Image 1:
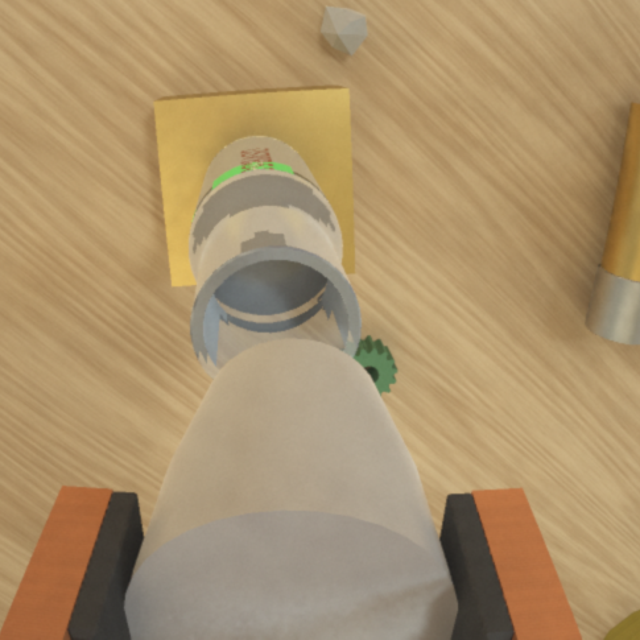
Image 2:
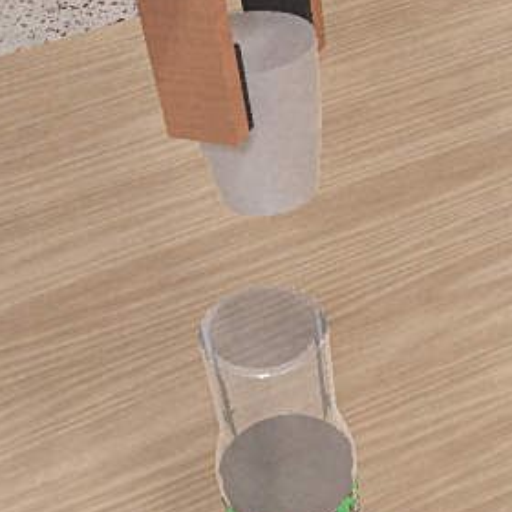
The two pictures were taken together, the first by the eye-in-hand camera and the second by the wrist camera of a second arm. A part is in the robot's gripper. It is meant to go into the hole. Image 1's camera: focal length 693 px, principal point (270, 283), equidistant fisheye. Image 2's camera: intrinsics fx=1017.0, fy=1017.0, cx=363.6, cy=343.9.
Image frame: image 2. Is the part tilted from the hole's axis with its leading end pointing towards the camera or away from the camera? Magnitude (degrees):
6 degrees towards

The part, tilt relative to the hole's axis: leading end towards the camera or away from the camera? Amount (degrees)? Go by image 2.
6 degrees towards

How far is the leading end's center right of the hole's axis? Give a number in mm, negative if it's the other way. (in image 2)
6

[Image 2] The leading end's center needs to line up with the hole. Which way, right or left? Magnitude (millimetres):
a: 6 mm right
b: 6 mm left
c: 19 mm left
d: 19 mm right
b

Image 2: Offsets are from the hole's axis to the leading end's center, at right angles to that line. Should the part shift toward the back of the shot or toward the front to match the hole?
Toward the back

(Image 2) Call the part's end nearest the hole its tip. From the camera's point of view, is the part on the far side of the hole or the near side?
The near side

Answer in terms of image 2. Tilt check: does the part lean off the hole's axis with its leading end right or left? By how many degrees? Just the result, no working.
1 degree right

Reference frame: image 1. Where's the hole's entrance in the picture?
(276, 329)

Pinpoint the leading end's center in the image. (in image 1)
(292, 417)

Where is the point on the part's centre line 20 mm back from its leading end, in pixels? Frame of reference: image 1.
(291, 531)

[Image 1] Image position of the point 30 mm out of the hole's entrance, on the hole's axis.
(287, 410)

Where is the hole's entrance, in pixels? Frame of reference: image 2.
(262, 327)

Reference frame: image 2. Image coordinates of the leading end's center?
(269, 187)

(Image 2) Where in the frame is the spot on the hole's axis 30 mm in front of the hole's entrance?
(246, 234)

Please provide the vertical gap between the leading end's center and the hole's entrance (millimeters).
45

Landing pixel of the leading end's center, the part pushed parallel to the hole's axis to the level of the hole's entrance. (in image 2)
(290, 333)

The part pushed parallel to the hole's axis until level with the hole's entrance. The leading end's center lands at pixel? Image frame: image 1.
(274, 292)

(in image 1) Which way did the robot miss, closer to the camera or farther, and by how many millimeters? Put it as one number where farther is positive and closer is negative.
-7 mm

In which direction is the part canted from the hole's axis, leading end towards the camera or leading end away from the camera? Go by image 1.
towards

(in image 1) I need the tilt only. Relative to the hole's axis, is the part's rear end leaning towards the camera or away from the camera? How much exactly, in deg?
3 degrees away
